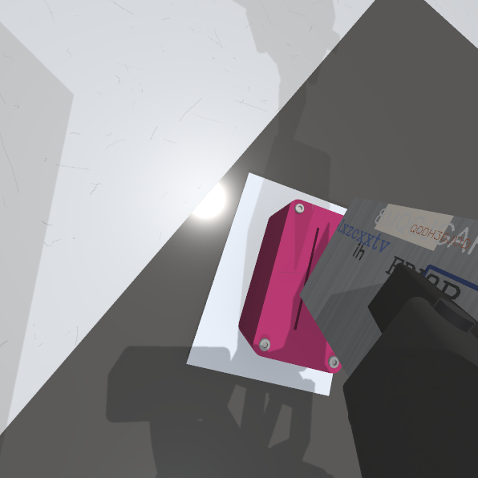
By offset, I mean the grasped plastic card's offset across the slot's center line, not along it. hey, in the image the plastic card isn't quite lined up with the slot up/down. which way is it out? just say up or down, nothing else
up
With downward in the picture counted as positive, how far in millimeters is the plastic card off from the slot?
-14 mm
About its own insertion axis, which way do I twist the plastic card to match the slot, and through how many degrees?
Counterclockwise, through 9 degrees.
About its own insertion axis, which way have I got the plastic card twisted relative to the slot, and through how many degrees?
Clockwise, through 9 degrees.
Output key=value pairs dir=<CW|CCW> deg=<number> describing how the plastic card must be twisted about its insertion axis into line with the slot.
dir=CCW deg=9
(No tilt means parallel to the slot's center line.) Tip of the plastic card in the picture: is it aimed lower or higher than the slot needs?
higher
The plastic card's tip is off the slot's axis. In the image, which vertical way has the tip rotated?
Up
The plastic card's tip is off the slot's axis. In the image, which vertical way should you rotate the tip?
Down
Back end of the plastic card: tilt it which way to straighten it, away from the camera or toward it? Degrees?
Away from the camera, 7°
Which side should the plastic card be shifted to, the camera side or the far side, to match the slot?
The camera side, 4 mm.
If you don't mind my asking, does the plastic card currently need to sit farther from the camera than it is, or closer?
closer
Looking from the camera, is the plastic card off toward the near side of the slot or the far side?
Far side
